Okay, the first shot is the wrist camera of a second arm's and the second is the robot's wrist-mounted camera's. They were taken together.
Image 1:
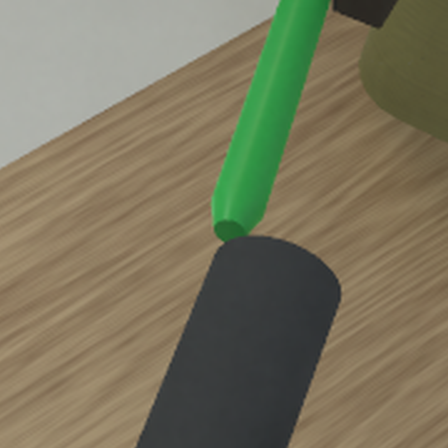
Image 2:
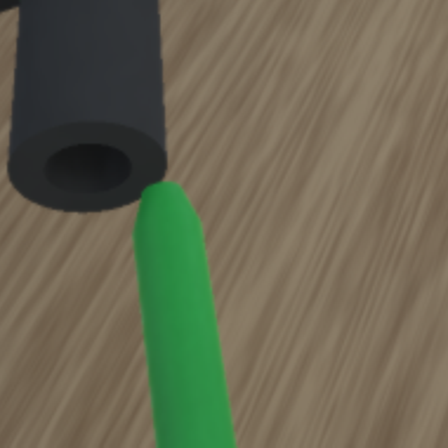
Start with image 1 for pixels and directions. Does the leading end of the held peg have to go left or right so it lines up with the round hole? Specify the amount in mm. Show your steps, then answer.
Tip at [229, 231], round hole at [276, 280]
Gap along the axis ≈ 3.1 mm
Pushed straight in, it lands at [219, 257]
Its miss has a component of 61.8 px left
Scale that way ≈ 10.38 px/mm
Offset = 61.8 / 10.38 = 6.0 mm
Answer: right, 6.0 mm
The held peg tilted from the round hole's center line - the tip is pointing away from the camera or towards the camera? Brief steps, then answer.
Tip at [229, 231]
30 mm back along its center line: [295, 30]
If it were straight, that would be at [322, 6]
The difference has a component of 30.4 px away from the camera
At about 7.44 px/mm, that's 30.4 / 7.44 = 4.1 mm
Its tail end leans asin(4.1 / 30) = 8° that way, so its tip points towards the camera
Answer: towards
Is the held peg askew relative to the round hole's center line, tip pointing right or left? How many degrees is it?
right, 3°
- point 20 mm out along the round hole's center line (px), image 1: [337, 121]
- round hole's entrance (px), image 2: [88, 169]
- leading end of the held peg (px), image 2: [161, 191]
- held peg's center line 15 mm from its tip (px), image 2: [188, 386]
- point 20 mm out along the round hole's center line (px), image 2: [85, 420]
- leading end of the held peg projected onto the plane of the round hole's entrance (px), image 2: [160, 157]
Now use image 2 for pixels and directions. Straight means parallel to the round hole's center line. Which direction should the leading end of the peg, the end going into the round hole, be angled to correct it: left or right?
right
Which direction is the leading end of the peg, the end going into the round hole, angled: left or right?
left
